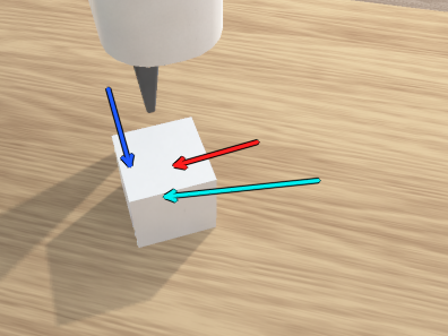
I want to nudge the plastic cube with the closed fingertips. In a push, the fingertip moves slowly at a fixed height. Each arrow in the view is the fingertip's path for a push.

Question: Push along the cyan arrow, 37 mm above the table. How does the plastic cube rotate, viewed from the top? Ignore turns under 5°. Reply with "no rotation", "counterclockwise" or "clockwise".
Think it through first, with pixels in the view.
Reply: The push goes from [318, 180] to [165, 196].
In the view, it goes mostly left.
The center of mass is at [165, 182]. Projected to the push's height, it's at [162, 162].
The push's line passes below the center of mass.
Pushing left, below the center of mass, turns it clockwise.
Answer: clockwise
